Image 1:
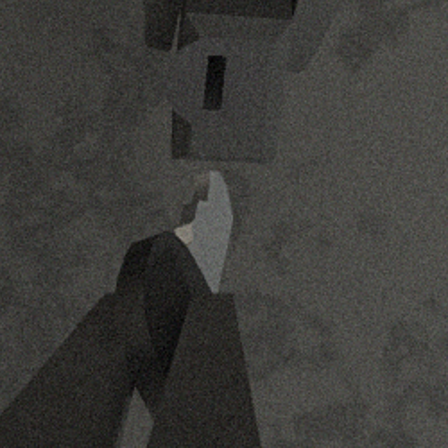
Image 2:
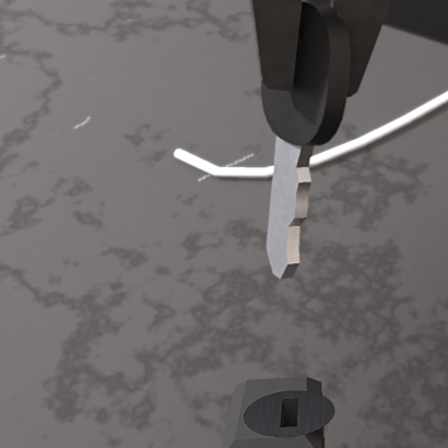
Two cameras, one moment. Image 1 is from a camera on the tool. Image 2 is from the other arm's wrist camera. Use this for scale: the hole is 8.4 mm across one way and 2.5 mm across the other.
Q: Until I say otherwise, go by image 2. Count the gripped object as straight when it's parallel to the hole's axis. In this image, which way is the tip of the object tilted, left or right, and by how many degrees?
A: Left, 9 degrees
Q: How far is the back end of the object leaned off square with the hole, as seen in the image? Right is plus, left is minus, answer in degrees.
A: 9°
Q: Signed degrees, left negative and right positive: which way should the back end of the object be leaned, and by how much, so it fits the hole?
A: -9°
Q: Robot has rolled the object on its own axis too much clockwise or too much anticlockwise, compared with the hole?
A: anticlockwise
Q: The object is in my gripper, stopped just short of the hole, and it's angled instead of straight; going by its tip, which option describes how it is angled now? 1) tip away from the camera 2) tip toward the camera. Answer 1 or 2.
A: 1
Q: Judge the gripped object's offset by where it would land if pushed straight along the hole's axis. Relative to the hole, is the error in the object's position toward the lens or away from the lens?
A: Away from the lens
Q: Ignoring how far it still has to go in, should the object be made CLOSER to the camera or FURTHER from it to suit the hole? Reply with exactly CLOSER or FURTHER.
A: CLOSER
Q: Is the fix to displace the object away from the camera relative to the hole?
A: No
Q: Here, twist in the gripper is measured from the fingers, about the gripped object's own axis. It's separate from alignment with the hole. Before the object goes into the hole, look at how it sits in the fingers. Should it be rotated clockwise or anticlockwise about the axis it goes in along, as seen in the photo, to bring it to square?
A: It should be rotated clockwise.
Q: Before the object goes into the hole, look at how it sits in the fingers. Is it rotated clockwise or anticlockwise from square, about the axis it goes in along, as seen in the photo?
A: It's rotated anticlockwise from square.
